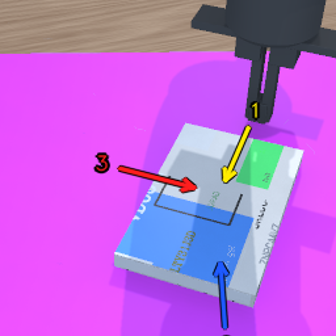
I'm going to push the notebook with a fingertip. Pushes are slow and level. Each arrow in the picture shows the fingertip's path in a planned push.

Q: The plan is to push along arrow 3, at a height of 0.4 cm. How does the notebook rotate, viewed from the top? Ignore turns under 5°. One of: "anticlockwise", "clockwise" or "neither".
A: clockwise
